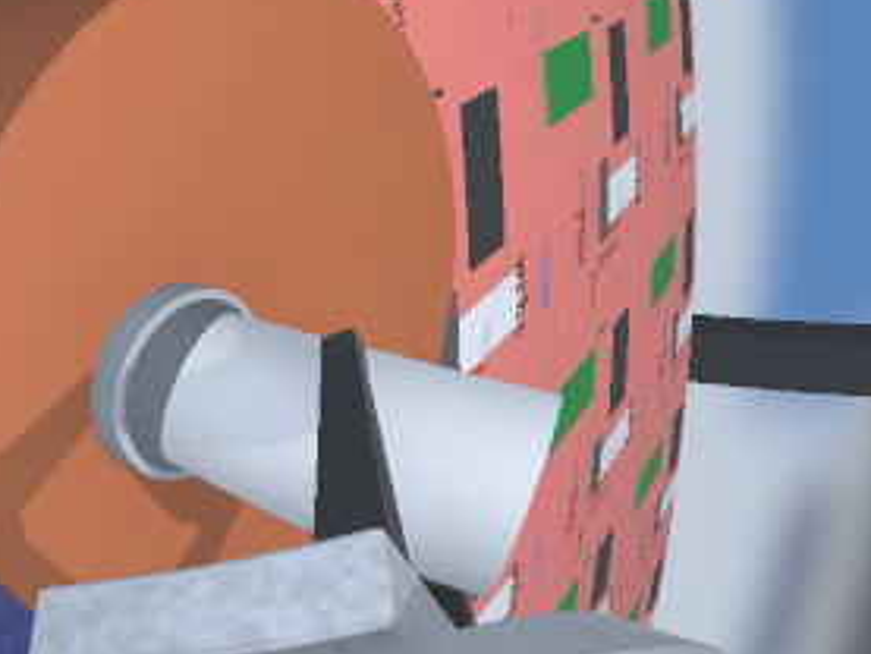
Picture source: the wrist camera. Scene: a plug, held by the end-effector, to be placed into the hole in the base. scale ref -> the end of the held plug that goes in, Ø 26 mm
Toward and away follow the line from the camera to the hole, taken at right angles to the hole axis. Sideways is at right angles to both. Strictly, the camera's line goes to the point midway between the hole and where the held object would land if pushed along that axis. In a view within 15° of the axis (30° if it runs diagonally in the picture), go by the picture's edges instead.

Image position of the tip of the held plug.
[204, 388]
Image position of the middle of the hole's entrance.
[197, 387]
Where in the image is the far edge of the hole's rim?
[250, 406]
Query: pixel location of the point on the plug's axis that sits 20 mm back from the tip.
[341, 440]
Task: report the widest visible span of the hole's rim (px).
181 px
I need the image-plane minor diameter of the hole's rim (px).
123 px
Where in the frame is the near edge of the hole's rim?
[134, 363]
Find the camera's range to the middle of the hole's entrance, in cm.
12.7 cm
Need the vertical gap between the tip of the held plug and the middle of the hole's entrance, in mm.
4 mm
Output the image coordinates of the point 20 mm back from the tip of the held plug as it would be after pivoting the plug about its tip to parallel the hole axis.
[323, 428]
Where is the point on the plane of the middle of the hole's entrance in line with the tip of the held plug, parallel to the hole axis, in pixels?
[182, 380]
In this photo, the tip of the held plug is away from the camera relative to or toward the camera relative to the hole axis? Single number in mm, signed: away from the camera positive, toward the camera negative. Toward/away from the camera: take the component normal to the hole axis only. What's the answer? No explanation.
-3
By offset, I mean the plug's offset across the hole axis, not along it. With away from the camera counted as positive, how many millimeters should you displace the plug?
3 mm
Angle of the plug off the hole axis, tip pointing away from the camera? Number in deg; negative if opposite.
-21.2
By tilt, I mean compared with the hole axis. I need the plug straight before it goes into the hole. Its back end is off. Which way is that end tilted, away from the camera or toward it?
Away from the camera.
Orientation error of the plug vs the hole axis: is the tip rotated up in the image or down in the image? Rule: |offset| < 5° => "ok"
ok
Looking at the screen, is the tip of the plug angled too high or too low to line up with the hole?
Too high
